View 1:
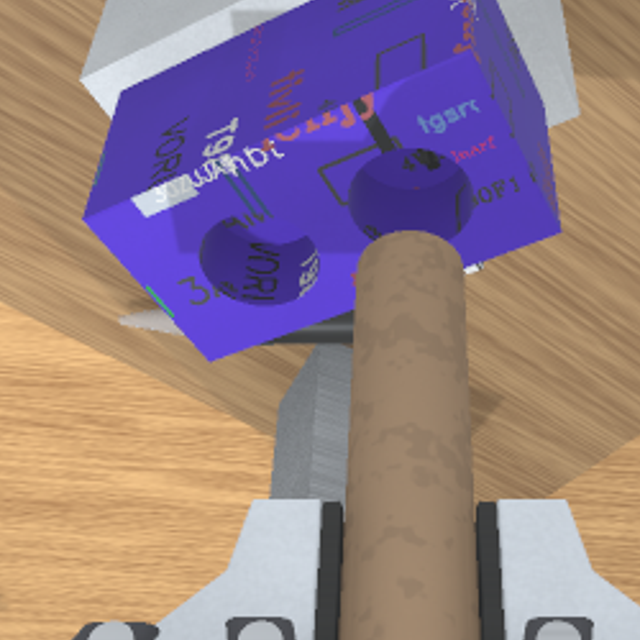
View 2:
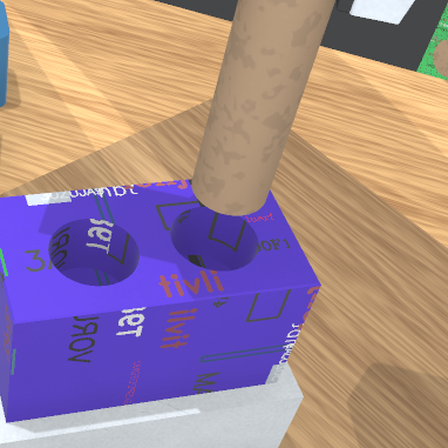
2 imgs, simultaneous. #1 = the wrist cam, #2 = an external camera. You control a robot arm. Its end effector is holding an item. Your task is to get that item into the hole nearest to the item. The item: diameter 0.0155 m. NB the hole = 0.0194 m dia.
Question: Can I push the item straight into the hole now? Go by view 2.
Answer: Yes. It's lined up and straight, so guide it straight in.
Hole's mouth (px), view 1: [411, 201]
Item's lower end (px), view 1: [410, 272]
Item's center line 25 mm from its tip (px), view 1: [410, 400]
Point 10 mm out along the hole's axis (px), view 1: [411, 244]
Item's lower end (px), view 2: [229, 188]
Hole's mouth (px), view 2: [214, 237]
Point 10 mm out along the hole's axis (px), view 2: [224, 204]
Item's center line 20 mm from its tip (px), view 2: [253, 109]
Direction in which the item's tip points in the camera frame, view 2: [-0.08, 0.64, 0.76]
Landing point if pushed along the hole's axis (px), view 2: [213, 240]
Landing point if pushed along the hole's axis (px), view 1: [410, 206]
